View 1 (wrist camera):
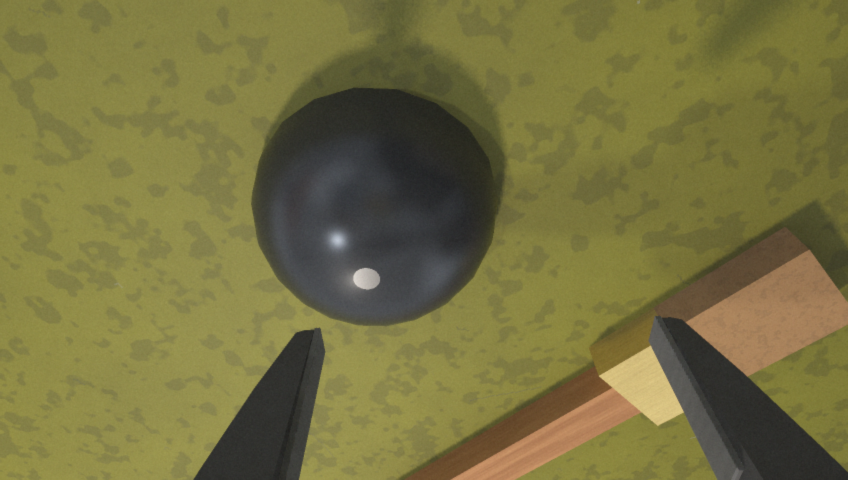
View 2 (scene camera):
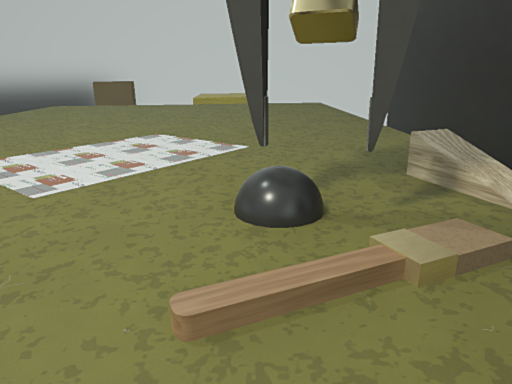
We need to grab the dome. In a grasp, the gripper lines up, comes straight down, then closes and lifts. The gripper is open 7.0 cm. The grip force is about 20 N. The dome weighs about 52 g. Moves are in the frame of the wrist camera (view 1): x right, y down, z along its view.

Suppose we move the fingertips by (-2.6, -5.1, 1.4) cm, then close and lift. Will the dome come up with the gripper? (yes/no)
no
